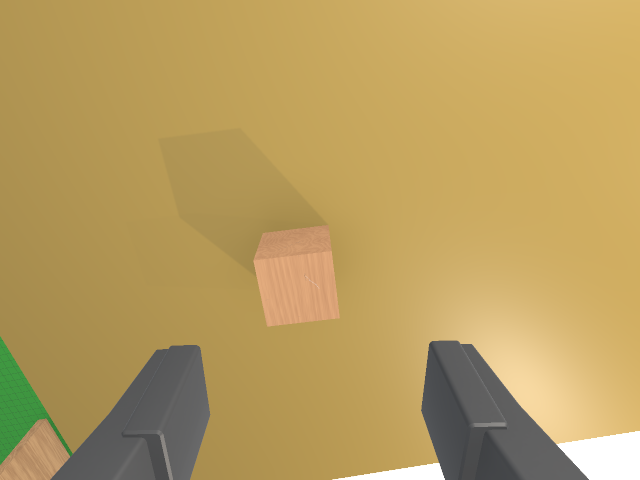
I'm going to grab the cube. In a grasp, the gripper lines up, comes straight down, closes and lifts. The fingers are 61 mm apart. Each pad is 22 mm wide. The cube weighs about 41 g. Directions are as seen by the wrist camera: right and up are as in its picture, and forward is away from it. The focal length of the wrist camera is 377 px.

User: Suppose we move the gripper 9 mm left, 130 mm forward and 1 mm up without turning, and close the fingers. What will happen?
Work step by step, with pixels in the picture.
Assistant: Open fingertips: (255, 301) and (353, 299)
Their height above the table: 14 mm
Way in: clear.
The fingers overlap it by 27 mm from their tips.
Width at the pads: 41 mm
Once gripped, the pads press on it head-on.
Weight: about 41 g
Center of mass: (299, 273), 18 mm horizontally from the middle of where it's gripped
The pads can hold that.
Answer: It's held firmly, and lifts cleanly.

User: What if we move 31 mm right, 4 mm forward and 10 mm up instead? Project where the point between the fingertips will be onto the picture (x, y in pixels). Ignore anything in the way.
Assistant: (423, 340)

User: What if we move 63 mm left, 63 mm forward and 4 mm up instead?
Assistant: (176, 318)

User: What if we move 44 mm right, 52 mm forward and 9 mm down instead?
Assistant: (423, 354)

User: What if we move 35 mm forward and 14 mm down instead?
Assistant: (316, 382)
